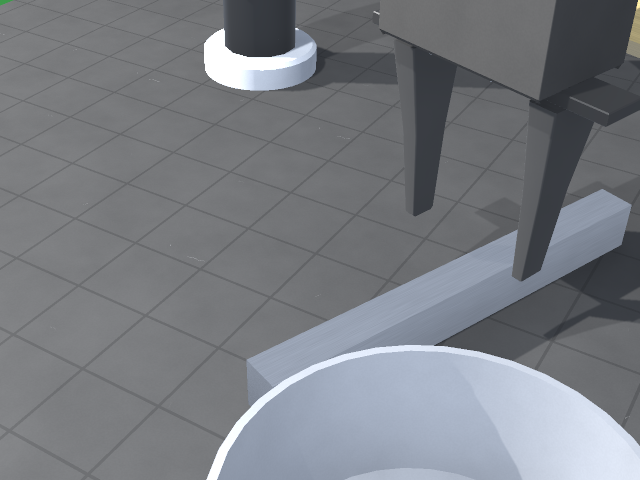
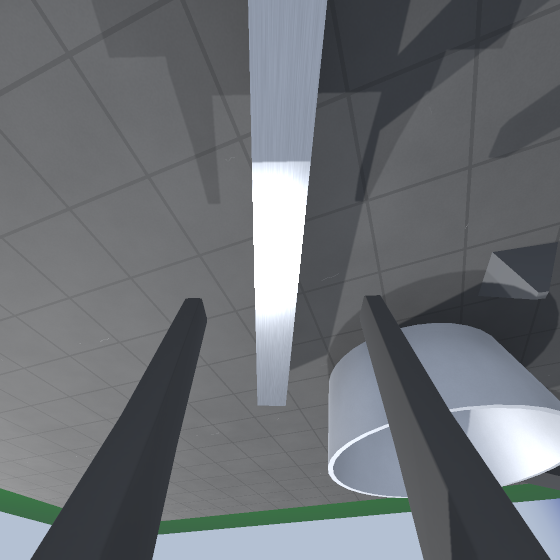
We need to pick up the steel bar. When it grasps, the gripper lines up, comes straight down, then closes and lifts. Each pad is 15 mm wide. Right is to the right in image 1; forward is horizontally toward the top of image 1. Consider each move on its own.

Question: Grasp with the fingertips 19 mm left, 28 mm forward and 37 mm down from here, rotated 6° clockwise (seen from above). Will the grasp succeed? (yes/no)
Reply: no

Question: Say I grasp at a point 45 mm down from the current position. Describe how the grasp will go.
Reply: It's held firmly, and lifts cleanly.

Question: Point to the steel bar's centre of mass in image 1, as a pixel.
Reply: (459, 294)

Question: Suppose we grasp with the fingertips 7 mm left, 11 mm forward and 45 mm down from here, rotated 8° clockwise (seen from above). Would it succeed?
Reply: Yes.

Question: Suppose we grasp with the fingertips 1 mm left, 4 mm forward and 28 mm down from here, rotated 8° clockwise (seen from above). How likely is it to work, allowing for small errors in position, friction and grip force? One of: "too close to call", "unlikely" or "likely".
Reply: too close to call

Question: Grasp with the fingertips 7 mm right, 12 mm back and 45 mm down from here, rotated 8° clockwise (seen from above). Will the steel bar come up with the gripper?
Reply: Yes

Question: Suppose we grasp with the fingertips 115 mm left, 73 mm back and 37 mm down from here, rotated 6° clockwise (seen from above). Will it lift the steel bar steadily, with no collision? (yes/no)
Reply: no

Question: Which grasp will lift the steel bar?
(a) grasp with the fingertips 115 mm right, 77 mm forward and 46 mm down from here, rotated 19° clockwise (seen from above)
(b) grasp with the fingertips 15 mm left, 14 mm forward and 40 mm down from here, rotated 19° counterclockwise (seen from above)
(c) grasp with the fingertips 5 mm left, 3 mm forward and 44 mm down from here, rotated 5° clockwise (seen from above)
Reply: (c)

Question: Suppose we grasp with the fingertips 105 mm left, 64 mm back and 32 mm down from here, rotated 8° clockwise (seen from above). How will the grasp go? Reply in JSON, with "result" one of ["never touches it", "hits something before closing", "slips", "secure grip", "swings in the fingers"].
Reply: {"result": "swings in the fingers"}
